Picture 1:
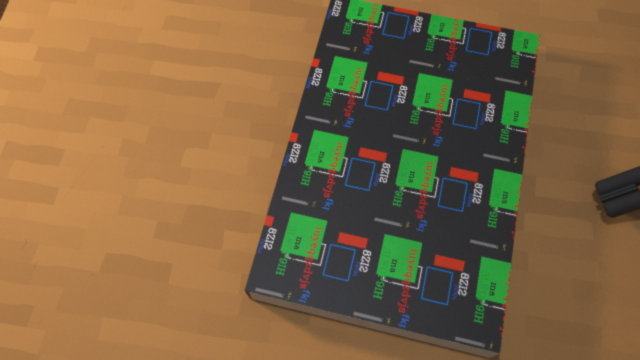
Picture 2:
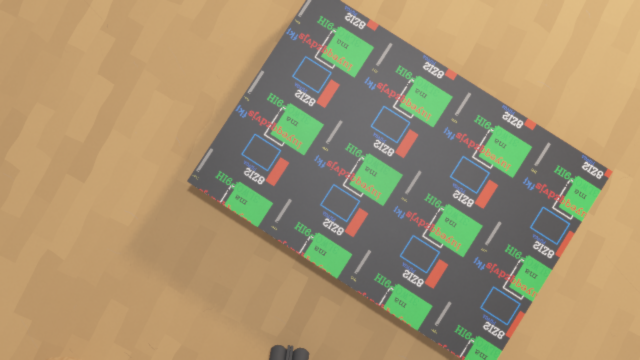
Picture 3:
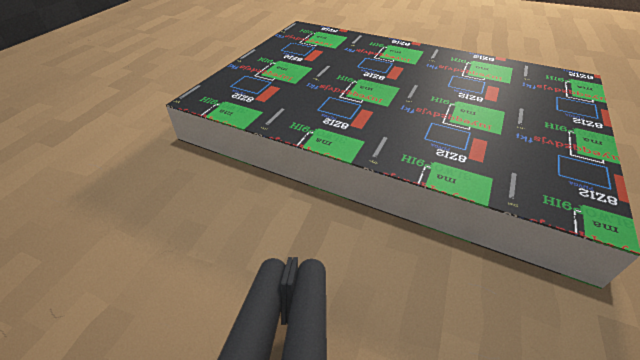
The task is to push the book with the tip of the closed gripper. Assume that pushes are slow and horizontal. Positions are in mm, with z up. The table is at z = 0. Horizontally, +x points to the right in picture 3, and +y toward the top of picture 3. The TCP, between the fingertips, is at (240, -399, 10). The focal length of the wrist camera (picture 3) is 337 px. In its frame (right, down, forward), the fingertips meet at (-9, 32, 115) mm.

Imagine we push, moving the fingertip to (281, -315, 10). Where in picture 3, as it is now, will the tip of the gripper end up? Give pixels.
(380, 130)

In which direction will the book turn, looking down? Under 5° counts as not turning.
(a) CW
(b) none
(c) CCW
b
